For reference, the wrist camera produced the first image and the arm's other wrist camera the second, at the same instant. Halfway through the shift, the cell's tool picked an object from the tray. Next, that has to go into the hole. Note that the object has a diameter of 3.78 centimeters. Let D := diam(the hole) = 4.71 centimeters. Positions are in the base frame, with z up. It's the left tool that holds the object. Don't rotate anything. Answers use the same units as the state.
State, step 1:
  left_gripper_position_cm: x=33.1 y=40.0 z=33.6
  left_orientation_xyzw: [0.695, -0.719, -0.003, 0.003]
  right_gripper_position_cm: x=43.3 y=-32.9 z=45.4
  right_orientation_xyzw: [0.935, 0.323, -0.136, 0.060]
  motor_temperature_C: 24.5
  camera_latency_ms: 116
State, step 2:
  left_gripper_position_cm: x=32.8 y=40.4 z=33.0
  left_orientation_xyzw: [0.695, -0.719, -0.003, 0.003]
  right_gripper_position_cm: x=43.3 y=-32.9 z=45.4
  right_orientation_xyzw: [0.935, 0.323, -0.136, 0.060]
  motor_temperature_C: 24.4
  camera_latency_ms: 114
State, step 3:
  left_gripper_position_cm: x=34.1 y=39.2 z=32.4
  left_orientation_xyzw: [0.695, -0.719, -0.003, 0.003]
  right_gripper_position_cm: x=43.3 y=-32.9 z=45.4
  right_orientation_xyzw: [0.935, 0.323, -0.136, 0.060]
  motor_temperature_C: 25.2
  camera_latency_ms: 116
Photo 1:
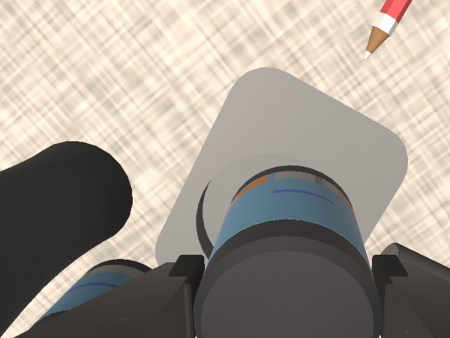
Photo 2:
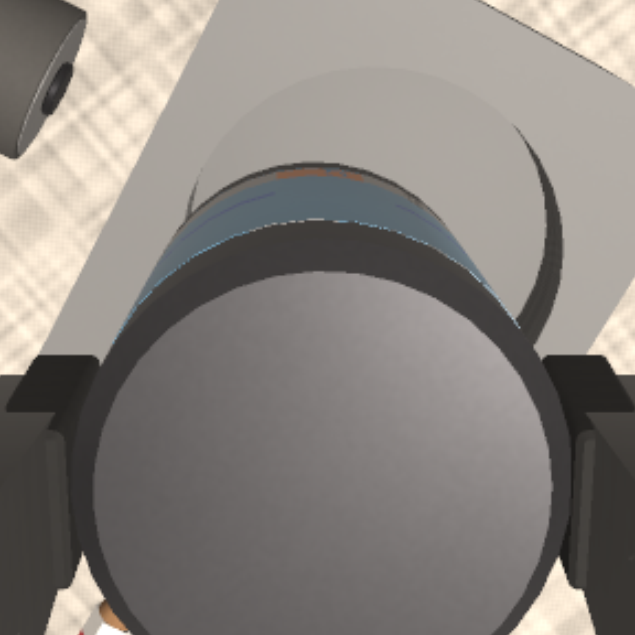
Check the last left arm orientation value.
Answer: [0.695, -0.719, -0.003, 0.003]

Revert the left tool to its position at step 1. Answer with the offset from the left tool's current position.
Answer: x=-1.0 y=0.8 z=1.2
